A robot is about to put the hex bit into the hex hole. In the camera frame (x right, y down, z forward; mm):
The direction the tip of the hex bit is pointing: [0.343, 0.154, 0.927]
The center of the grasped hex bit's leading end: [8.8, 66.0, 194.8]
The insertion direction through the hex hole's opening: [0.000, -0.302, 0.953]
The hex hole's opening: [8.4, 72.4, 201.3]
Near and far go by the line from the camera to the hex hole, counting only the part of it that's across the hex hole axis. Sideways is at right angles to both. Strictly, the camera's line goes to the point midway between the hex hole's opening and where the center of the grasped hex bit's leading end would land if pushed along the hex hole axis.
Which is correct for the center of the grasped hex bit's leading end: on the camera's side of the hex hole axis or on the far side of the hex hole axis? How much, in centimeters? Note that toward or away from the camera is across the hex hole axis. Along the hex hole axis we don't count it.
camera's side, 0.81 cm
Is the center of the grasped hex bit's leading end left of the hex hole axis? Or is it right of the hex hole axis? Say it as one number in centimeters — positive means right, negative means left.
0.10
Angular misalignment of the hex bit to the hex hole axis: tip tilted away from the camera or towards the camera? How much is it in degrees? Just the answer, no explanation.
away, 28 deg
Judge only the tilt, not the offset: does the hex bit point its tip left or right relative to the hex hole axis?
right
